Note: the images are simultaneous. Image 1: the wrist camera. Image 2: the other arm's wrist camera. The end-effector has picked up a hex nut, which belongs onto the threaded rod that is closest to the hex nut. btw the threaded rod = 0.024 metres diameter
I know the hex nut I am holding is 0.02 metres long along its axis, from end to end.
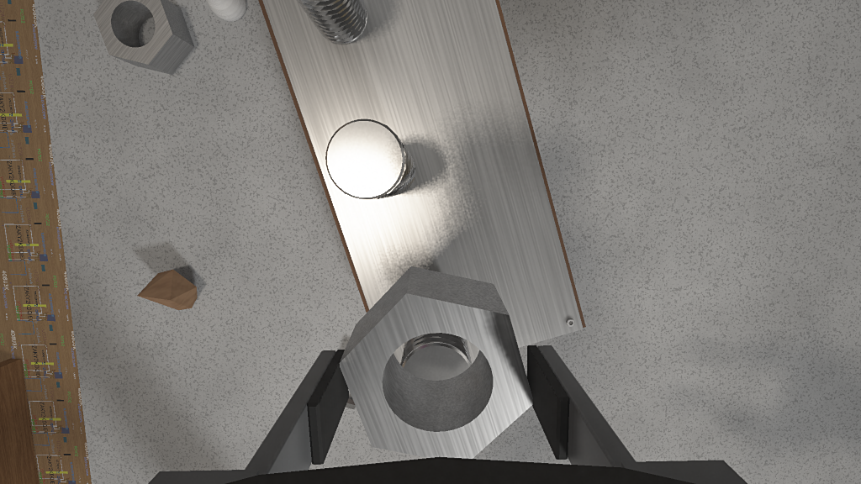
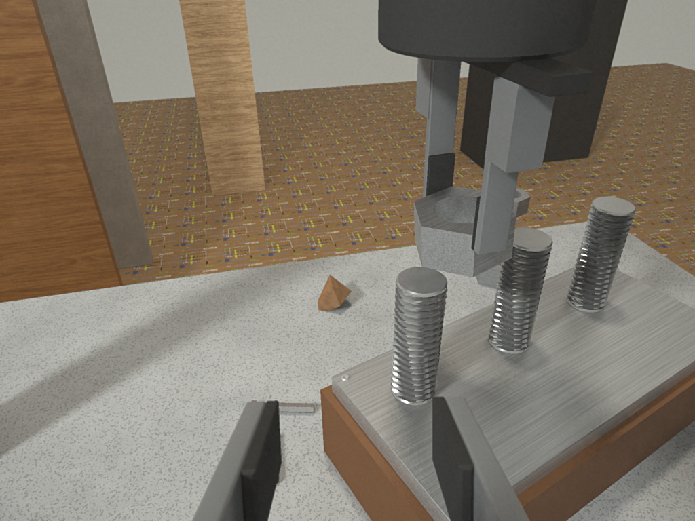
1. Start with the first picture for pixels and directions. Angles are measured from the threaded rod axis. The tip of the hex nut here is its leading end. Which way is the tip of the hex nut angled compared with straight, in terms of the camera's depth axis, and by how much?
Toward the camera, 5°
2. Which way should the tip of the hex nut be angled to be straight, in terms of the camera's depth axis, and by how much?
Away from the camera, 5°
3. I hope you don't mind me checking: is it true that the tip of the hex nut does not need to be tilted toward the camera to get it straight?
Yes
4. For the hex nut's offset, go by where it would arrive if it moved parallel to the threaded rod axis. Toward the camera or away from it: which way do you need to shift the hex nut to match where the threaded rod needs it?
Away
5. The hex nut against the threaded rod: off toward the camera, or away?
toward the camera
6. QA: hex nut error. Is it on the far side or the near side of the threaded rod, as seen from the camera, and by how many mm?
Near side, 18 mm
